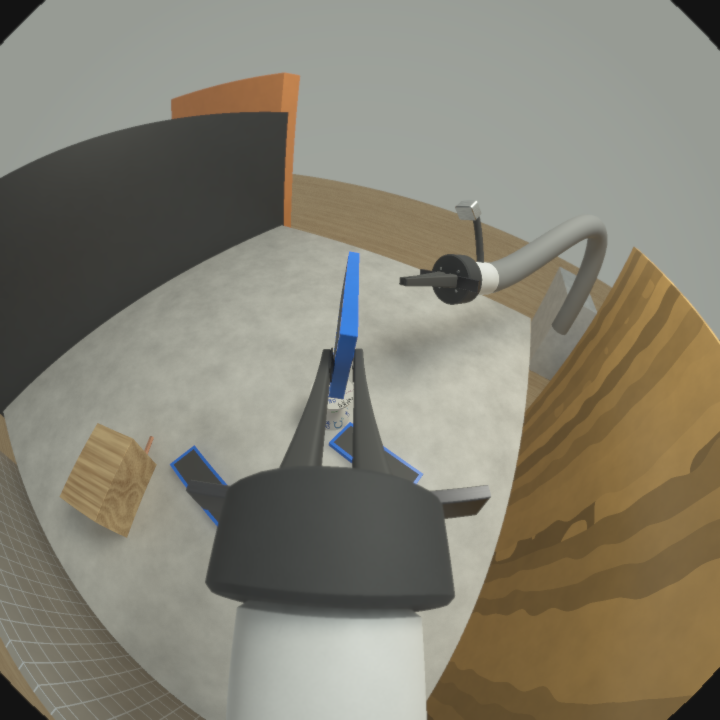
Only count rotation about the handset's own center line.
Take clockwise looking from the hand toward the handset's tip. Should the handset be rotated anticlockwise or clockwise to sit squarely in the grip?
Anticlockwise

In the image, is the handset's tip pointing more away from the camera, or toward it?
Away
